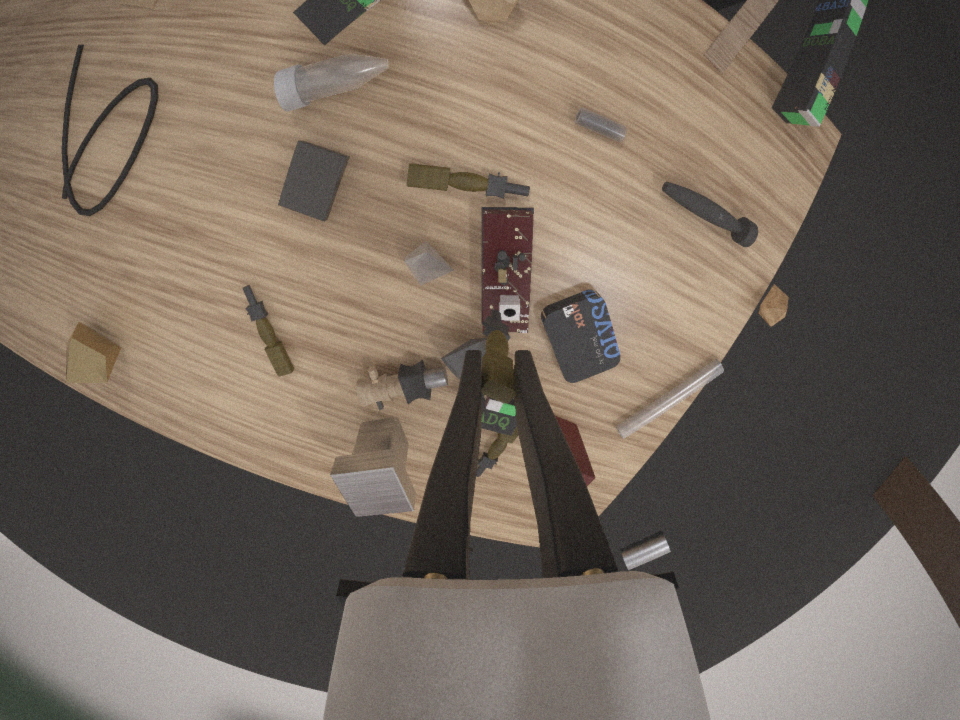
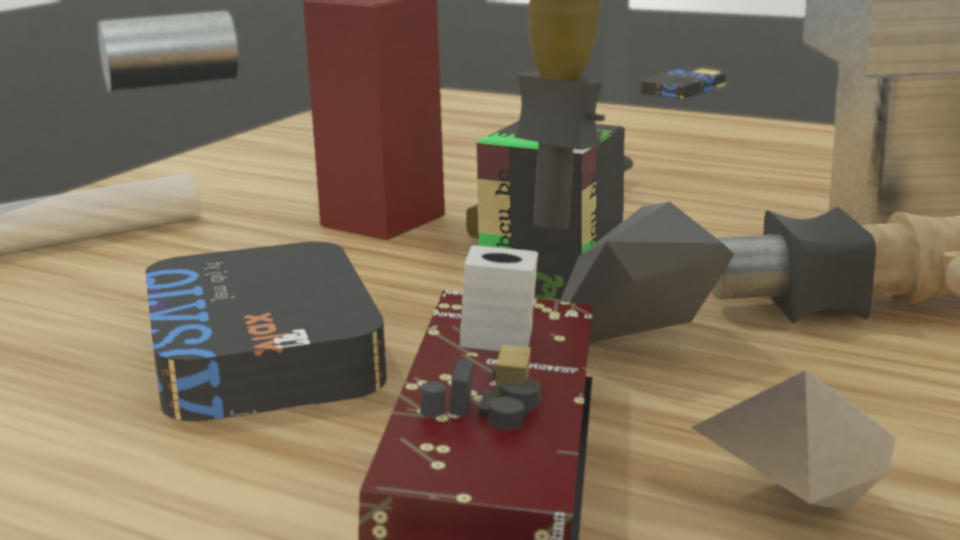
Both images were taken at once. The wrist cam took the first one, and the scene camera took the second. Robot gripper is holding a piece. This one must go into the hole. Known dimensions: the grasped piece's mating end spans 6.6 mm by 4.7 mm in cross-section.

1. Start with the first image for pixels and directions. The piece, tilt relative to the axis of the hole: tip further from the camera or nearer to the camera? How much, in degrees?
3 deg nearer
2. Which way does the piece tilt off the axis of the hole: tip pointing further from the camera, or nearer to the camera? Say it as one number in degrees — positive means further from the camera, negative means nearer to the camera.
-3
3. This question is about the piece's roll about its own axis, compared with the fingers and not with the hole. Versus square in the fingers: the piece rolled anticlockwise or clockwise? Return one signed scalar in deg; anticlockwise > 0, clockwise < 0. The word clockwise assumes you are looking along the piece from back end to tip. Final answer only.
-30
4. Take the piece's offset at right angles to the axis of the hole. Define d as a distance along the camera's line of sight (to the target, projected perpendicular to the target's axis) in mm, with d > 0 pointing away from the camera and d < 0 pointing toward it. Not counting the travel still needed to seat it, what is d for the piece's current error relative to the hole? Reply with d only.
-3.3
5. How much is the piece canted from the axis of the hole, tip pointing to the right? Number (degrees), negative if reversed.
-1
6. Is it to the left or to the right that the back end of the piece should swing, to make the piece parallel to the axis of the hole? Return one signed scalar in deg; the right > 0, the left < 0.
-1
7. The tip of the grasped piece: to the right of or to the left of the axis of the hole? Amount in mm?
8.2 mm left
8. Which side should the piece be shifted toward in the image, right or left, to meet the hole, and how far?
Right, 8.2 mm
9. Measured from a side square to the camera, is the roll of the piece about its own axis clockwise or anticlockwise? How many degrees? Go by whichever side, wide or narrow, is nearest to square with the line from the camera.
33 deg clockwise
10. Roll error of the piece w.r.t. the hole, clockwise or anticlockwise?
Clockwise
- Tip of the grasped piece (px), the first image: [495, 313]
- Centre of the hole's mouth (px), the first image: [509, 312]
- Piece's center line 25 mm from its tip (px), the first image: [496, 334]
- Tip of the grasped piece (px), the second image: [551, 225]
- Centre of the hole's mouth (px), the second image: [501, 258]
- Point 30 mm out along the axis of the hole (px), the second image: [513, 91]
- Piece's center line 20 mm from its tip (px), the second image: [558, 110]
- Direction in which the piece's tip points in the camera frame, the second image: [-0.04, 0.95, 0.30]
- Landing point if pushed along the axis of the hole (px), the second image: [547, 268]
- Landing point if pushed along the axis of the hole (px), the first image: [495, 307]
